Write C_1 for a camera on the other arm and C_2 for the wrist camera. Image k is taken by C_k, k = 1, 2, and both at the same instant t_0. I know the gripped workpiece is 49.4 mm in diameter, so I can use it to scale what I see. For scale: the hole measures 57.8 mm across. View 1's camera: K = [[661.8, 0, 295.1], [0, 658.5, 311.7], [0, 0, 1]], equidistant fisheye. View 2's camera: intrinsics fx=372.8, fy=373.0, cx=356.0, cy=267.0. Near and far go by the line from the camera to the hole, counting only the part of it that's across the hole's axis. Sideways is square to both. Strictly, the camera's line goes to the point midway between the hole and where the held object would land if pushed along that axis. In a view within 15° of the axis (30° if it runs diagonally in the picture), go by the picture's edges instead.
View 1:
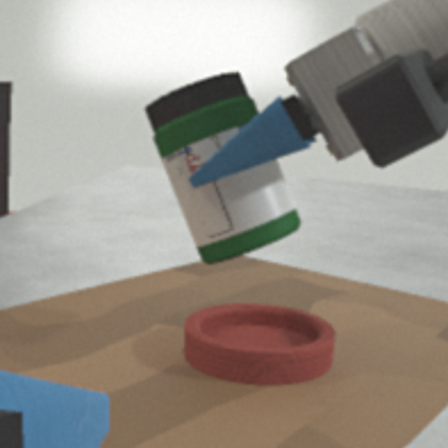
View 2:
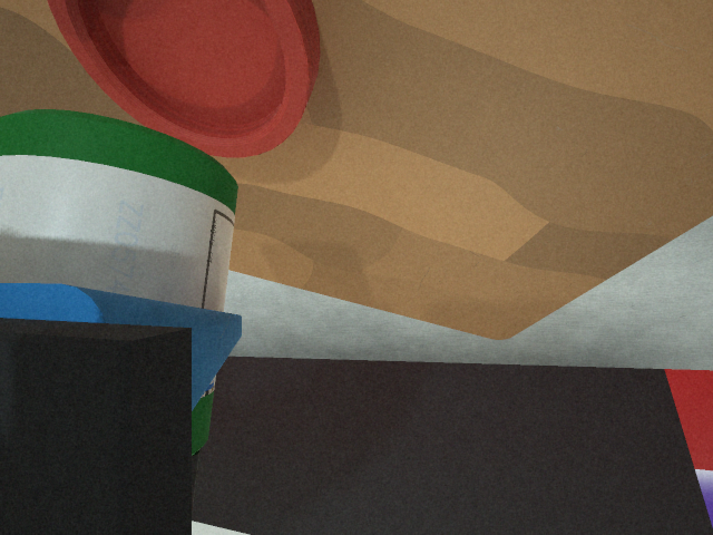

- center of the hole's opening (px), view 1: (260, 325)
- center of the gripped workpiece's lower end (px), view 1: (253, 245)
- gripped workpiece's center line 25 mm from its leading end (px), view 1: (233, 195)
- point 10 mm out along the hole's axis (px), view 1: (261, 305)
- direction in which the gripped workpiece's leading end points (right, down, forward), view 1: [0.35, 0.91, 0.22]
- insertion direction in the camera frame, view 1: [-0.08, 0.95, 0.29]
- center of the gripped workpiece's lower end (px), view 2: (132, 162)
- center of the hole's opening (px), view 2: (184, 56)
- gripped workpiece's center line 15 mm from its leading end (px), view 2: (122, 223)
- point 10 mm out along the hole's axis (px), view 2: (168, 75)
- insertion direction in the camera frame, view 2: [0.16, -0.82, 0.55]
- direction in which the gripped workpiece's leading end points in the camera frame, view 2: [0.07, -0.99, 0.14]
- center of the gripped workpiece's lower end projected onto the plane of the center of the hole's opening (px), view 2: (195, 76)
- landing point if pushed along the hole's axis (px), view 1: (247, 323)
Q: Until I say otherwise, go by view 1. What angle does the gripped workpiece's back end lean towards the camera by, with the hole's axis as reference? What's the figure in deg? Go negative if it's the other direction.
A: -4.8
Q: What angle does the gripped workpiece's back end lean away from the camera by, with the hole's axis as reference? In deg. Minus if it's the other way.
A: +4.8
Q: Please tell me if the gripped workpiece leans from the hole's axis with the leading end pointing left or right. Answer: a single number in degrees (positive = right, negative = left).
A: +25.4
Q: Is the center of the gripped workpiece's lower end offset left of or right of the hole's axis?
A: left
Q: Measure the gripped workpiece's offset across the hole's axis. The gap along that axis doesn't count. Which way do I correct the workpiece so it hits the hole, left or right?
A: right
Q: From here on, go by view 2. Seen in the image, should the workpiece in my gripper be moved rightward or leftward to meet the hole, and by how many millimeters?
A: Leftward, 5.1 mm
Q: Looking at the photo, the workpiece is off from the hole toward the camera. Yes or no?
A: No
